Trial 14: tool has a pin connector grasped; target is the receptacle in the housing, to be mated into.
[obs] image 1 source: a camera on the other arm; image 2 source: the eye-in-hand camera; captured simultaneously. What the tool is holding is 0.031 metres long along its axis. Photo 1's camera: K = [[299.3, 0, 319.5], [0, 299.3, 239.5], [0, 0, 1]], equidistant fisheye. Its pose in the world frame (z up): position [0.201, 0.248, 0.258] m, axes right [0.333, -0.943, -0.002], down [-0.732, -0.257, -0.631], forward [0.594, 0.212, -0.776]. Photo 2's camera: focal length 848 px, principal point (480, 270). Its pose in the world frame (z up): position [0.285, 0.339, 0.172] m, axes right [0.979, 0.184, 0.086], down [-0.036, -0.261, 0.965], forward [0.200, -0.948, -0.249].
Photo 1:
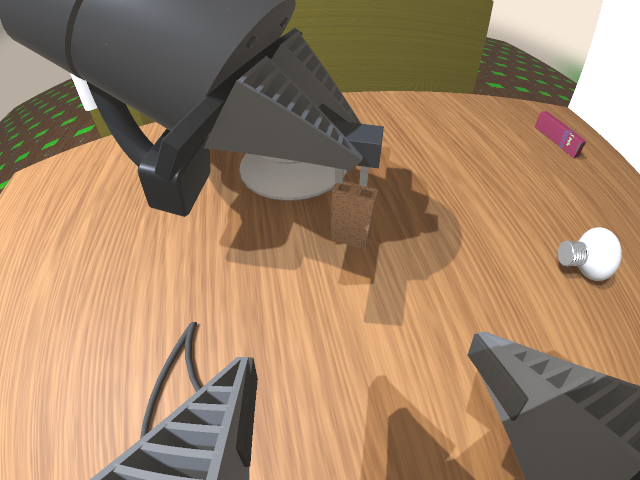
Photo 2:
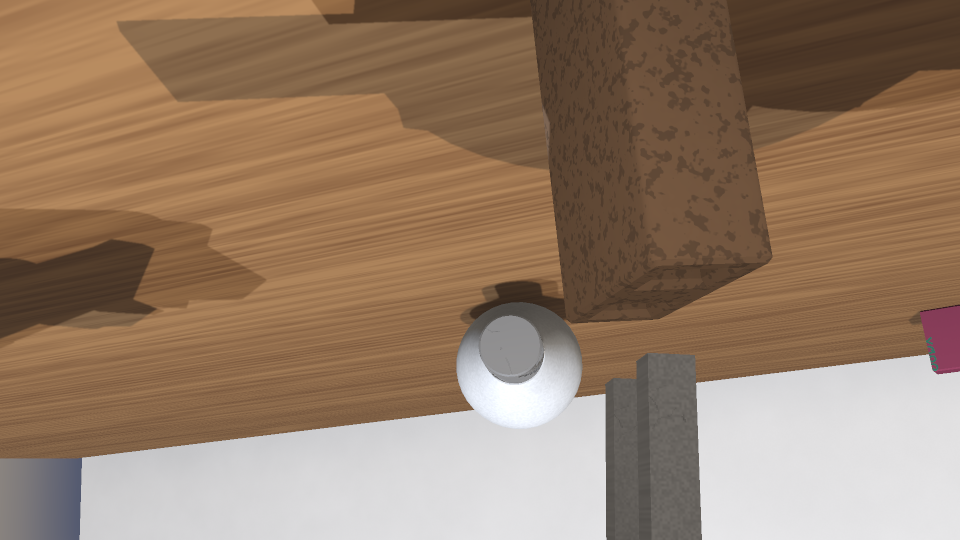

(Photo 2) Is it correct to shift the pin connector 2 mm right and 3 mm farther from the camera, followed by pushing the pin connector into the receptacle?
Not yet. Tilt the pin connector's back end 6° right and 3° farther from the camera, pivoting on its leading end. Roll it 8° clockwise, as seen from its back end. Then make that move, and slide it straight in.
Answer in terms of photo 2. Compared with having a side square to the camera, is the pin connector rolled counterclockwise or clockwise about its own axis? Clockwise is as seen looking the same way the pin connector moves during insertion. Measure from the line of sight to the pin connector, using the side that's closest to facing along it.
clockwise
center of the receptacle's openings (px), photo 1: (355, 189)
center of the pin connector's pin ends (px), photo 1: (351, 182)
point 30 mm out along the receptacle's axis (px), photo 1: (360, 139)
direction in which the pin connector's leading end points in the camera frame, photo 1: [0.05, 0.54, 0.84]
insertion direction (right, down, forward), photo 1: [0.00, 0.63, 0.78]
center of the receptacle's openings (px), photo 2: (657, 296)
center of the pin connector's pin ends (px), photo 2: (645, 371)
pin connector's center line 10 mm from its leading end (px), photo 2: (647, 494)
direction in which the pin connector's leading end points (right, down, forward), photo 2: [0.03, -0.96, 0.28]
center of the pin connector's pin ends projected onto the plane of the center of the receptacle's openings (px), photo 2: (634, 292)
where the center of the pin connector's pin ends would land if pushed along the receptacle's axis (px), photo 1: (350, 192)
